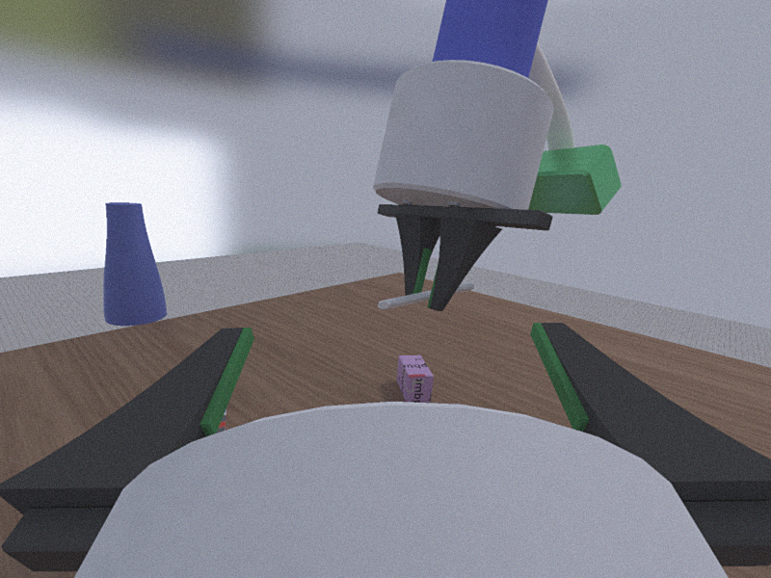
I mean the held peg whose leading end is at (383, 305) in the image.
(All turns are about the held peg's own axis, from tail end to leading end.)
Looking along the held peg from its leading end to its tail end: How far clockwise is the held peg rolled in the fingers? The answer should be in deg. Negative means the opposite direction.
-17

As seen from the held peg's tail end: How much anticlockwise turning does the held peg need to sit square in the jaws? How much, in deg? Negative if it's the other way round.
17

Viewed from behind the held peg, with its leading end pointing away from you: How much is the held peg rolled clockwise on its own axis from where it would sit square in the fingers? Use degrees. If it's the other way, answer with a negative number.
17
